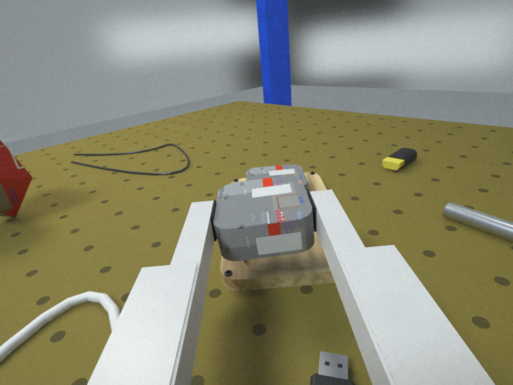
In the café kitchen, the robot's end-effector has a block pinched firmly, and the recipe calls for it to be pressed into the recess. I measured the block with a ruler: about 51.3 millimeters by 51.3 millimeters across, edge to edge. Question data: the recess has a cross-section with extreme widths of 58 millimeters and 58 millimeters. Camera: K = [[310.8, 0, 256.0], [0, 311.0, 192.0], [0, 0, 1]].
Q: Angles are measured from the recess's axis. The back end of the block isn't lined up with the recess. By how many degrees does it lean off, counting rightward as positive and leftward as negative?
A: -2.9°
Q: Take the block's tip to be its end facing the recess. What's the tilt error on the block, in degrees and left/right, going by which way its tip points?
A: 2.9° right
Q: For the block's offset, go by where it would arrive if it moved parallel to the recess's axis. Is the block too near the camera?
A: Yes
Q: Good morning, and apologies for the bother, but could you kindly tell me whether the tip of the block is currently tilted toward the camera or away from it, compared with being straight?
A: Away
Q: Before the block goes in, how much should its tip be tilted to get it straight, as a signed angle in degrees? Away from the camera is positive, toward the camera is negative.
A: -2.1°
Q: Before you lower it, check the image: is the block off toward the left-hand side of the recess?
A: Yes
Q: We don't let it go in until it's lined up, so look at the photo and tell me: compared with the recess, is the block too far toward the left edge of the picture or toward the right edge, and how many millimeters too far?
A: Toward the left edge, 12.1 mm
